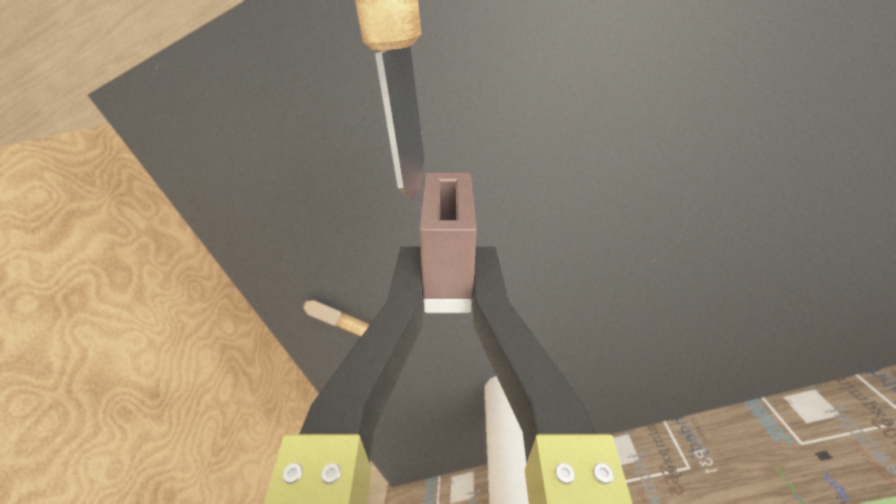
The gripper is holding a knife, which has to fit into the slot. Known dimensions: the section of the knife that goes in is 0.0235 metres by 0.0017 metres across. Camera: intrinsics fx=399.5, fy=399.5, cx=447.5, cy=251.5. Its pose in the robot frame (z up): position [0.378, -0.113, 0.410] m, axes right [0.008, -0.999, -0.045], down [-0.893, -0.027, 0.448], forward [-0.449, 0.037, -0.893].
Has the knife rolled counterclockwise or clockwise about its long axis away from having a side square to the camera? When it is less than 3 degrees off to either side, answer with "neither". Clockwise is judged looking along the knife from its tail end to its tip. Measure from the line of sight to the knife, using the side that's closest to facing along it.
Clockwise
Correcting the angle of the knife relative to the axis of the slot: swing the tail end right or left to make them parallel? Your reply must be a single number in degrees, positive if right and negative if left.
+5
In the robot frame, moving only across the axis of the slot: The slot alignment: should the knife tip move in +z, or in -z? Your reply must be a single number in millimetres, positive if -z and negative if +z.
0
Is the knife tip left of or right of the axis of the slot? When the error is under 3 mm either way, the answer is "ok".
Left
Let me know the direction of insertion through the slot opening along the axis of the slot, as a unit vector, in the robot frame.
[-0.99, 0.00, -0.17]
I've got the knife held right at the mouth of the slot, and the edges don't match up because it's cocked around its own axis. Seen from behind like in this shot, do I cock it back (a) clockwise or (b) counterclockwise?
b
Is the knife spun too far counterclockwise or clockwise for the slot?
Clockwise
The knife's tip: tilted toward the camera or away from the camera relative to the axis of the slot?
Toward
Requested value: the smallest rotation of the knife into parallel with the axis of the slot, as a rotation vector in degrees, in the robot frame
[1, -2, -5]
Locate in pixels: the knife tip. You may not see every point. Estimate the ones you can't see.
[415, 194]
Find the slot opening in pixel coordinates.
[447, 197]
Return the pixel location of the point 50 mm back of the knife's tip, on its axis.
[390, 21]
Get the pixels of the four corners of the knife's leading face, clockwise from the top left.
[418, 188], [420, 188], [412, 201], [409, 201]
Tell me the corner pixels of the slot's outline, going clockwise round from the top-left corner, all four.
[440, 179], [455, 179], [456, 219], [439, 219]
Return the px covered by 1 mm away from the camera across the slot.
1.5
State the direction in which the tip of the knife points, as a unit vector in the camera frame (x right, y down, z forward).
[0.09, 0.82, 0.56]
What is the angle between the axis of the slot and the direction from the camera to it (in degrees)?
61 degrees
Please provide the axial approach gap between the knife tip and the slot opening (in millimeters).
1 mm
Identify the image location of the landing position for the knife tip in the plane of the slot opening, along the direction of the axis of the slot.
[415, 197]
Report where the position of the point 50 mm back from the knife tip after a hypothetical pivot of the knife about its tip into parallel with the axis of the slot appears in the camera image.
[406, 21]
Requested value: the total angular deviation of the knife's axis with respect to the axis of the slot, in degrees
5 degrees
